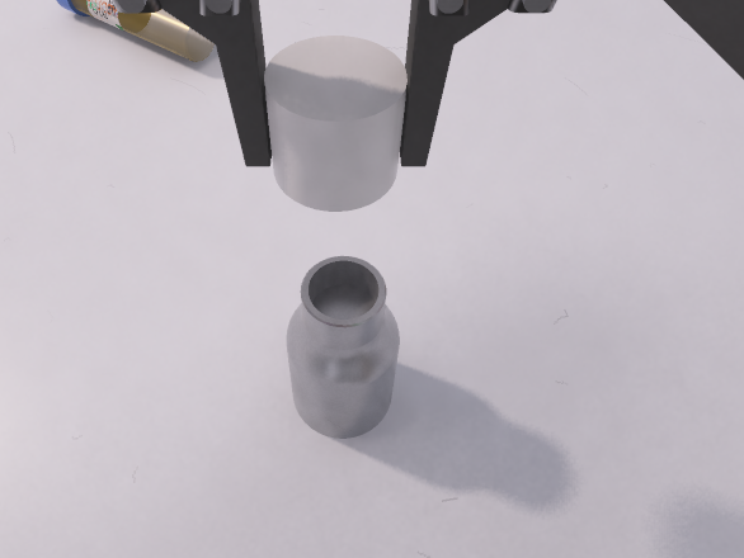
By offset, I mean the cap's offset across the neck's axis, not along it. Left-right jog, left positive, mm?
-2.3 mm
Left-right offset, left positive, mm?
2.3 mm
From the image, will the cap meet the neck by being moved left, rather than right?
No
